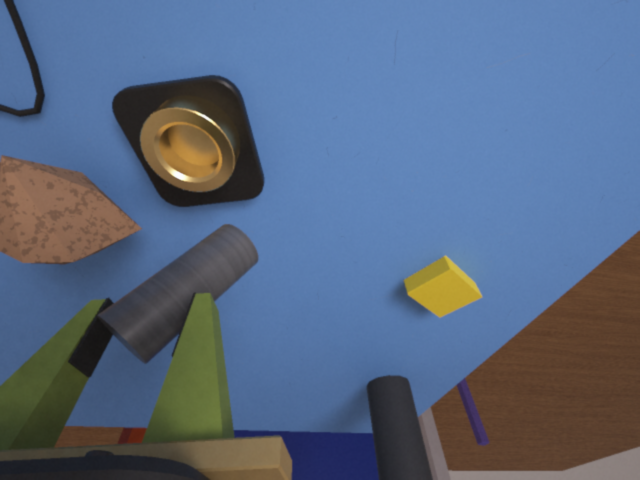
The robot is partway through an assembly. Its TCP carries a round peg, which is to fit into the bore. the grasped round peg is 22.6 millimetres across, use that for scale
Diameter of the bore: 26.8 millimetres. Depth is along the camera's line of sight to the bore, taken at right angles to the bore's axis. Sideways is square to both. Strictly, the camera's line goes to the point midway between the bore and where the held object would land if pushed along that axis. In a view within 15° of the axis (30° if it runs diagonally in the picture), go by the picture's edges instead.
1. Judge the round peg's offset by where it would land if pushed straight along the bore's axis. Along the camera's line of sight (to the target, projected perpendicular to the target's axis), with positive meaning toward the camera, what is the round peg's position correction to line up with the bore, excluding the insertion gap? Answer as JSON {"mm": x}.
{"mm": 11.9}
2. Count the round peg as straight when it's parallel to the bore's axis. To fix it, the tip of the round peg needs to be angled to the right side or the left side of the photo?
It needs to be angled to the left side.
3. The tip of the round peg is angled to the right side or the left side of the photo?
It is angled to the right side.
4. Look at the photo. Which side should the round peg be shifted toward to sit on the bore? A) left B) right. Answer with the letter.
A
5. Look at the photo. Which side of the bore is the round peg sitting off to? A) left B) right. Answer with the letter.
B
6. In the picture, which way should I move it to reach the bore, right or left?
left
